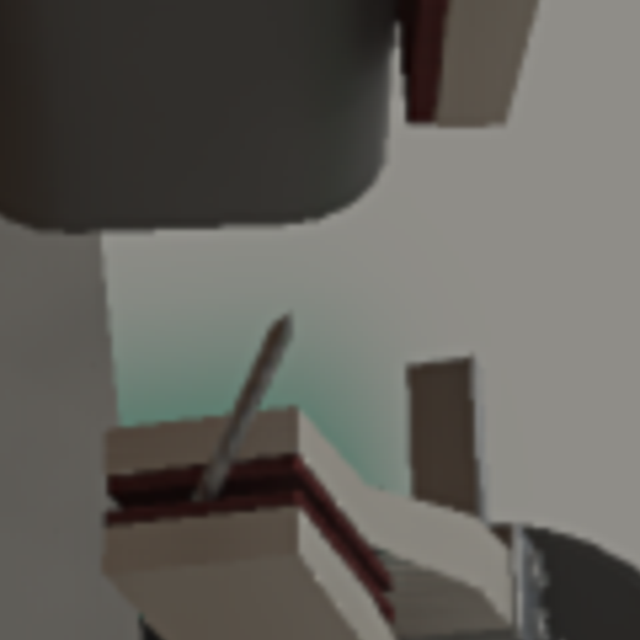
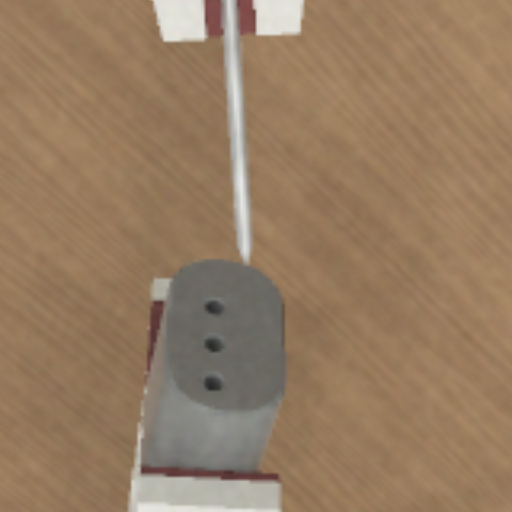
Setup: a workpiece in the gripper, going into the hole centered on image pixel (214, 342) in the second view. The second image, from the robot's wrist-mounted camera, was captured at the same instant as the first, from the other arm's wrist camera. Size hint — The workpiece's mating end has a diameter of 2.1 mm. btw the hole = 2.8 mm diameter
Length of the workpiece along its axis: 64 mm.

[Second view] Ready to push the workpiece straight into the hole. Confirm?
No. Tilt the workpiece's tail end 16° to the right and 7° toward the viewer, pivoting on its tip. Shift the workpiece 1.3 mm to the left and 6.0 mm away from the viewer. Then slide it straight in.
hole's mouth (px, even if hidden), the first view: (207, 125)
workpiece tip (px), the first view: (289, 314)
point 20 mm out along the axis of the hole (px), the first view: (211, 301)
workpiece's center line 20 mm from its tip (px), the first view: (244, 410)
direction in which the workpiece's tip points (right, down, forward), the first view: [0.17, -0.38, -0.91]
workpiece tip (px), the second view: (246, 263)
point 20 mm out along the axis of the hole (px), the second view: (242, 241)
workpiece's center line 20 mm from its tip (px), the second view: (237, 126)
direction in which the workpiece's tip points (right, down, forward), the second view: [0.05, 0.84, 0.54]
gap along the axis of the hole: 21.8 mm
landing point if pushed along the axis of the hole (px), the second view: (215, 375)
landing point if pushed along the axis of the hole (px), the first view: (292, 124)

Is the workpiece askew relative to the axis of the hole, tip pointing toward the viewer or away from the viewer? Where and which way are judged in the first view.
toward

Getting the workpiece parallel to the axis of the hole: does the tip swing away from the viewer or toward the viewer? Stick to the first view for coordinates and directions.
away
